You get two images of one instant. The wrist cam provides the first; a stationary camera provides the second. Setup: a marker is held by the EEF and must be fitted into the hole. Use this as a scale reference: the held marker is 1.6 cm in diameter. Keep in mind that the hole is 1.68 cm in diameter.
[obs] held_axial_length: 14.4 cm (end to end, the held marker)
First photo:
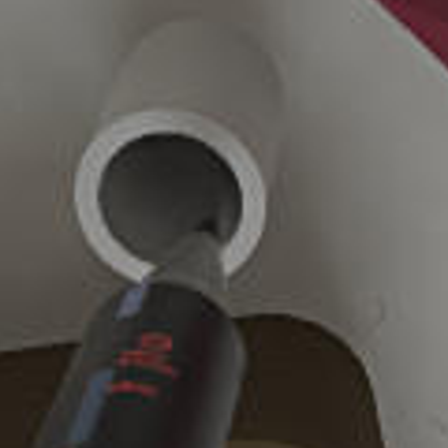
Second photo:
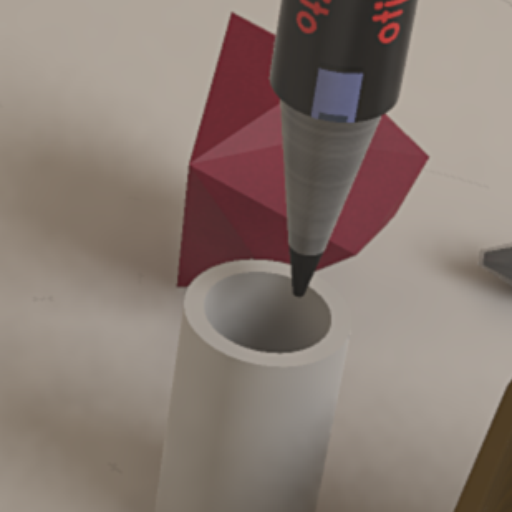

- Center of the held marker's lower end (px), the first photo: (210, 221)
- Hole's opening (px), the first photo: (170, 201)
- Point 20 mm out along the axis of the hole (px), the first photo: (148, 270)
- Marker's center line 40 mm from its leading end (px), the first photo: (155, 382)
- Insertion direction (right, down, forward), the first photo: [0.00, -0.51, 0.86]
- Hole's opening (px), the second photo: (267, 311)
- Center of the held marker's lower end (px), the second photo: (298, 293)
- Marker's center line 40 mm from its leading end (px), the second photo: (341, 45)
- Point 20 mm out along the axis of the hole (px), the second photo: (288, 189)
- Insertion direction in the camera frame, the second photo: [-0.05, 0.82, 0.57]
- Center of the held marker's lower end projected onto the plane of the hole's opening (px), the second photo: (297, 300)
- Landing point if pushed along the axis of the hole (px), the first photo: (211, 217)

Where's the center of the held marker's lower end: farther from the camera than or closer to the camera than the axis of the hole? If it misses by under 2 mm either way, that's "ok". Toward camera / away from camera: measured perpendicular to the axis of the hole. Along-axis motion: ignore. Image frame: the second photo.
Farther

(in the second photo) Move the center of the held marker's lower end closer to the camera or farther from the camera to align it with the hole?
Closer

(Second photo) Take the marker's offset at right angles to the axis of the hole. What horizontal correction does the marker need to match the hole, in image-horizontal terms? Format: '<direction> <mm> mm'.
left 3.6 mm

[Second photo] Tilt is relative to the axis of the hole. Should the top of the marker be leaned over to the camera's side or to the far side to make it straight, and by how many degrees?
To the far side, 2 degrees.

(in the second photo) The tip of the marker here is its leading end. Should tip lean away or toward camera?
toward

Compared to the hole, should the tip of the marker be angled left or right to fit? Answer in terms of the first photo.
Left.

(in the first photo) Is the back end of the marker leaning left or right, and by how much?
Left, 2°

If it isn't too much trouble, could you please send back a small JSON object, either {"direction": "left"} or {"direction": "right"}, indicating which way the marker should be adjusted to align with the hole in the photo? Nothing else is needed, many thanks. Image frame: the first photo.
{"direction": "left"}

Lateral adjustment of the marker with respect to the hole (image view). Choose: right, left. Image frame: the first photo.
Left
